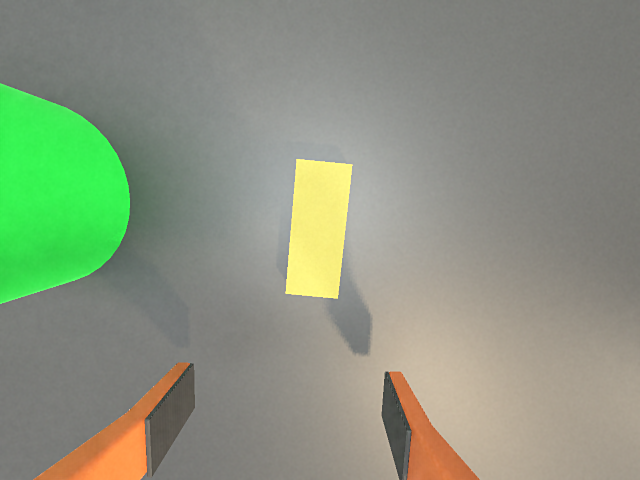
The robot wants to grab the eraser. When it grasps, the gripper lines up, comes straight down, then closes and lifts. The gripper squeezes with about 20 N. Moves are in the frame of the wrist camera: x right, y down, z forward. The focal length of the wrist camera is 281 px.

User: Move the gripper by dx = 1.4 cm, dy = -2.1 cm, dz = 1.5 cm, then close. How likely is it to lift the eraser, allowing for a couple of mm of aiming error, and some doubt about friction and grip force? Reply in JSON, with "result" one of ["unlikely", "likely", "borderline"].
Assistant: {"result": "unlikely"}

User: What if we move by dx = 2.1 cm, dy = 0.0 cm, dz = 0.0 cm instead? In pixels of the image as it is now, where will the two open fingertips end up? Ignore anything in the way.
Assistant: [249, 385] and [437, 393]

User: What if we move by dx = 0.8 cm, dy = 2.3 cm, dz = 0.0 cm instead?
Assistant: [215, 444] and [403, 452]

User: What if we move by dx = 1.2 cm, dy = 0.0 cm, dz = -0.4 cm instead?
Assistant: [223, 390] and [417, 398]
